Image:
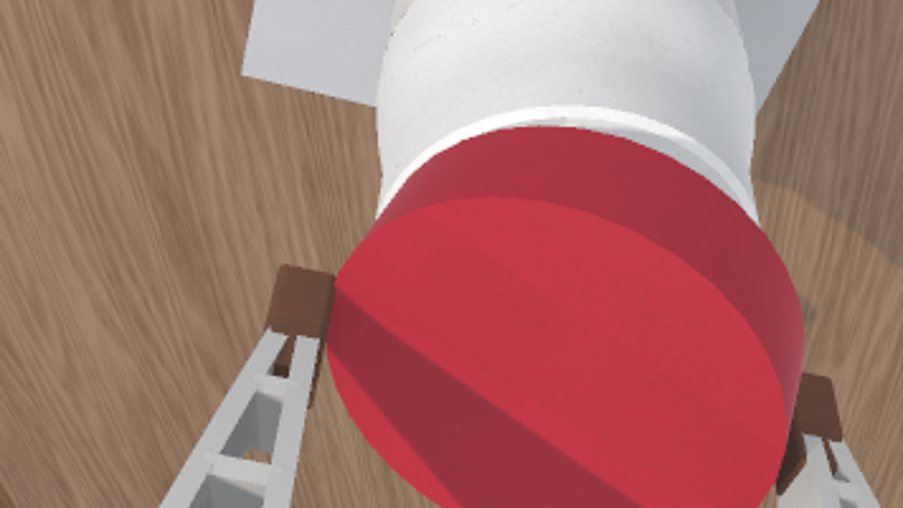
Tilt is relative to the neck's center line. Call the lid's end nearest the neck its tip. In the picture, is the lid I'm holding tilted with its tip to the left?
No
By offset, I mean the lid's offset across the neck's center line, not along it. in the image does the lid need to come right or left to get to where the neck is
left
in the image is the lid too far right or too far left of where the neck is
too far right
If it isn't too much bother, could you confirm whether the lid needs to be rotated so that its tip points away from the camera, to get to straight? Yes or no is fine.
No
